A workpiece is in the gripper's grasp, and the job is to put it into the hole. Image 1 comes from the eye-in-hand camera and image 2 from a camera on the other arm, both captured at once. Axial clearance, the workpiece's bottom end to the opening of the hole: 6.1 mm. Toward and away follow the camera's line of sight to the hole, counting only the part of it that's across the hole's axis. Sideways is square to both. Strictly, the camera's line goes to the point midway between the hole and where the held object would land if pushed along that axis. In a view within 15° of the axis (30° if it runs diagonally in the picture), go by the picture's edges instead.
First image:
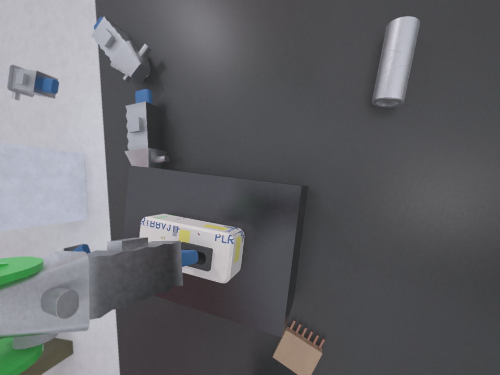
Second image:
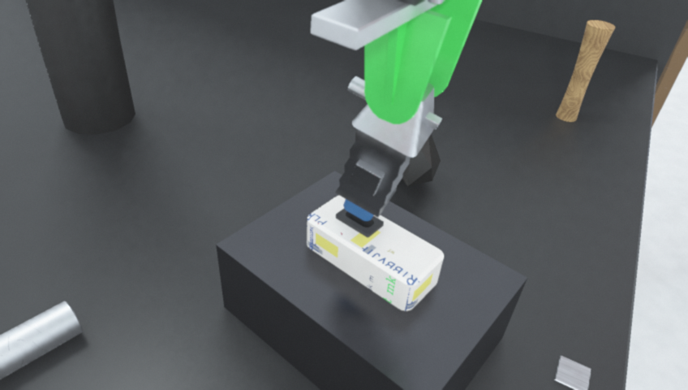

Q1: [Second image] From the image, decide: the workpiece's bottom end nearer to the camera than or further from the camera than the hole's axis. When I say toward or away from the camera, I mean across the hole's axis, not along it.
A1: nearer
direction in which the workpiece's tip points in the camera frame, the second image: [-0.24, 0.65, 0.72]
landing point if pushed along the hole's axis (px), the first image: [194, 253]
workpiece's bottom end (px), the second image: [357, 211]
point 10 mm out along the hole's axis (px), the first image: [184, 261]
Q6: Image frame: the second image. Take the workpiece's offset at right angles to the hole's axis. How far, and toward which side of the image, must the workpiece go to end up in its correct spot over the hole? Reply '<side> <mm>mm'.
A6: right 1mm
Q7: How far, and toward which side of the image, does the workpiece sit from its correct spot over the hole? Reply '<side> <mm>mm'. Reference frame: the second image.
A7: left 1mm
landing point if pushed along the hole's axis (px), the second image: [356, 220]
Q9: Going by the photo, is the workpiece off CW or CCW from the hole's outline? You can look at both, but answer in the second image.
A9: It's off 14.3° CCW.
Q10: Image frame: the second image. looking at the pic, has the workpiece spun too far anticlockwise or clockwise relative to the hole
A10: anticlockwise
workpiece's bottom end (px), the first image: [188, 256]
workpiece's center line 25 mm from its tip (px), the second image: [371, 178]
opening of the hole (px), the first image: [194, 256]
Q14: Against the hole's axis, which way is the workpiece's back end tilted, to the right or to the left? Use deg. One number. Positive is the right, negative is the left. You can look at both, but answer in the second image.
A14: 11.3
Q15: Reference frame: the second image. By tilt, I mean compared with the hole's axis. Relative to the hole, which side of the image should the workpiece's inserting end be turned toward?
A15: Right
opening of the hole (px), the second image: [359, 218]
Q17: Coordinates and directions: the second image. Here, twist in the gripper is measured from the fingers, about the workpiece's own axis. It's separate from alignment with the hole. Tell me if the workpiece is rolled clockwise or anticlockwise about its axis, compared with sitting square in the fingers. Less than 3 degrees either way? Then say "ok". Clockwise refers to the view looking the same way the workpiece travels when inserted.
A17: anticlockwise
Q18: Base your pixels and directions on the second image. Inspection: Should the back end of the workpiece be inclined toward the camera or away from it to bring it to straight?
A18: The back end should be inclined 9.5° away from the camera.
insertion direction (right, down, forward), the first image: [0.32, -0.01, 0.95]
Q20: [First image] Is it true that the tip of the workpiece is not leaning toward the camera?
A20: No
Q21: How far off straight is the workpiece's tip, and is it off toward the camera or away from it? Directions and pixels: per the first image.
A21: 11.4°, toward the camera
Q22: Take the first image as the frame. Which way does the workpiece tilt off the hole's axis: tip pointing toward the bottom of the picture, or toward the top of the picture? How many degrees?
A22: 9.4 degrees down
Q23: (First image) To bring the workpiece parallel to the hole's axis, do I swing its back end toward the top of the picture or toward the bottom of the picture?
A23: down
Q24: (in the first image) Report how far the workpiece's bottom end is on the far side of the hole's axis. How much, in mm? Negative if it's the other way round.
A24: -1
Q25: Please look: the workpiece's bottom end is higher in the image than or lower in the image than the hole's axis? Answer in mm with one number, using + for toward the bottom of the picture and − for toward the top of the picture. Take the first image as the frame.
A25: -2
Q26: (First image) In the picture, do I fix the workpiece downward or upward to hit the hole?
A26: Fix it downward in the picture.
